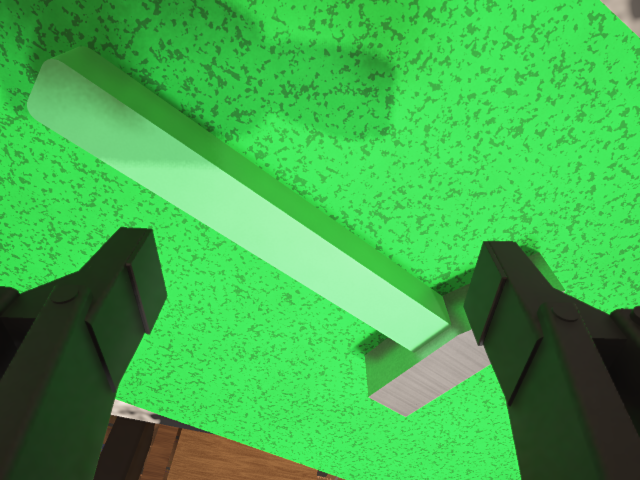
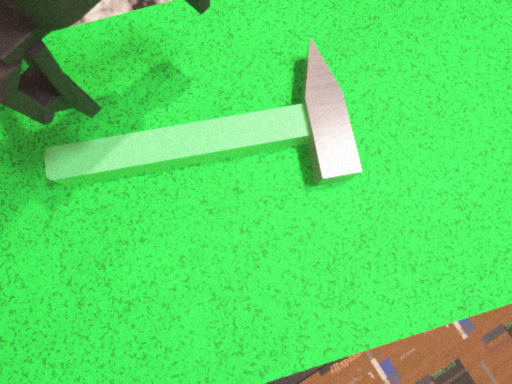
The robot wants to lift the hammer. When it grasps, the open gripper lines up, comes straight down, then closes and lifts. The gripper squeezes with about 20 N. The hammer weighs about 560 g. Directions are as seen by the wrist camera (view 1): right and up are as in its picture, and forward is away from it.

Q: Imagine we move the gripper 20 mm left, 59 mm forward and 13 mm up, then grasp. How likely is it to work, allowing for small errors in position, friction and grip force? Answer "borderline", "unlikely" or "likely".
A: unlikely

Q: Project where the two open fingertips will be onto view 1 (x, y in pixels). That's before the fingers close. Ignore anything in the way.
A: (166, 222) and (368, 229)

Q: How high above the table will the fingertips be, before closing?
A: 26 mm

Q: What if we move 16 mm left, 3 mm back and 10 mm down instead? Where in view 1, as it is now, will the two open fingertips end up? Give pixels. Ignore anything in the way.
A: (90, 305) and (412, 317)

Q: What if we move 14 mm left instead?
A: (105, 263) and (417, 274)

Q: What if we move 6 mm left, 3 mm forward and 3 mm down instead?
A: (142, 274) and (444, 284)

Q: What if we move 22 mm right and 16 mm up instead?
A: (247, 199) and (558, 210)

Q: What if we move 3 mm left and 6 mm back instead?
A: (138, 265) and (466, 276)
